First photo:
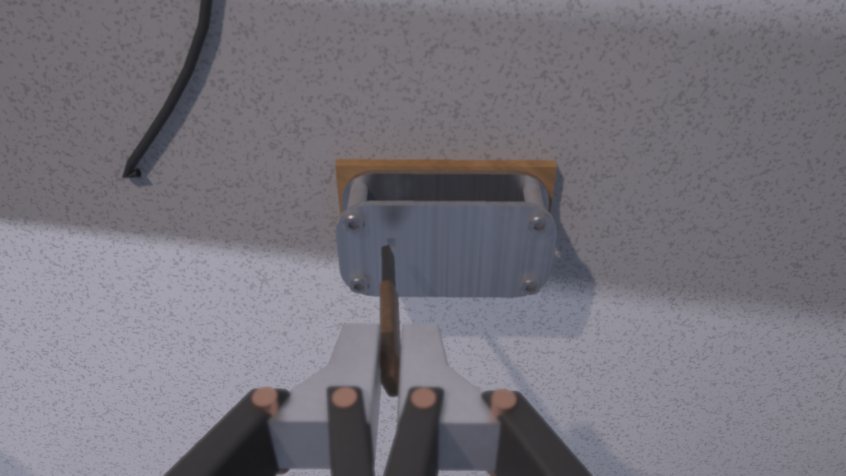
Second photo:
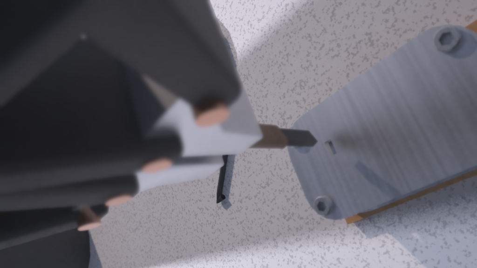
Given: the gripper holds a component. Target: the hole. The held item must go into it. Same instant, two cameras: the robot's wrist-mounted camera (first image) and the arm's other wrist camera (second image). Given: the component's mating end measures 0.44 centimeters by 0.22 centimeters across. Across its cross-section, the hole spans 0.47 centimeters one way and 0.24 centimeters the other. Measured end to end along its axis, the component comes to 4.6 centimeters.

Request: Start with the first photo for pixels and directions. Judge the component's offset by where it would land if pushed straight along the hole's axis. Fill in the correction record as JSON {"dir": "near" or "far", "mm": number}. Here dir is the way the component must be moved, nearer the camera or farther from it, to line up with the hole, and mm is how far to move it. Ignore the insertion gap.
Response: {"dir": "far", "mm": 3.3}
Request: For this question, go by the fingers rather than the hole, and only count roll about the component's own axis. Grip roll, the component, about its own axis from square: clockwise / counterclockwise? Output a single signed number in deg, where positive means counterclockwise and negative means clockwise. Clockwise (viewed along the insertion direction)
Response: 17.6
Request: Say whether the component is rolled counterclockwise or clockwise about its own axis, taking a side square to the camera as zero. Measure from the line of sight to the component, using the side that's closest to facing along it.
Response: counterclockwise
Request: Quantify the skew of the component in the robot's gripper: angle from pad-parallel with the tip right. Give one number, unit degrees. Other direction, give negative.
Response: -4.2
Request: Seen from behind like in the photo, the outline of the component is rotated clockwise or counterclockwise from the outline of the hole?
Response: counterclockwise
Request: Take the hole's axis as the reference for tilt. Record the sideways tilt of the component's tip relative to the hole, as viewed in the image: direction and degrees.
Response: Left, 4.1°
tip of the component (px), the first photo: (387, 251)
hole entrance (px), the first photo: (391, 244)
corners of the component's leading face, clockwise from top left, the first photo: (381, 246), (389, 244), (394, 256), (386, 258)
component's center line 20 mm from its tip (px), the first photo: (389, 302)
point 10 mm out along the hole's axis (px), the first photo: (389, 268)
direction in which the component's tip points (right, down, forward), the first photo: [-0.06, -0.62, 0.79]
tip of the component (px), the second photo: (311, 138)
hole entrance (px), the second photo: (330, 147)
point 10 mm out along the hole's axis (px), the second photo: (310, 148)
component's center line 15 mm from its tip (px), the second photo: (279, 136)
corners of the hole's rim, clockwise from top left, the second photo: (324, 142), (330, 138), (336, 153), (330, 156)
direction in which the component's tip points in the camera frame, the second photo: [0.69, 0.04, 0.73]
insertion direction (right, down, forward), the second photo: [0.73, 0.00, 0.68]
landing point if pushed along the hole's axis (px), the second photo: (324, 138)
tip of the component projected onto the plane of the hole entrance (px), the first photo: (389, 235)
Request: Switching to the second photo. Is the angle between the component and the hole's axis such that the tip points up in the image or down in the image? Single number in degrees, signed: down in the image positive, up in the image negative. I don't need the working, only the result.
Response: 2.0
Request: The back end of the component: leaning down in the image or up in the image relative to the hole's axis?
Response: up
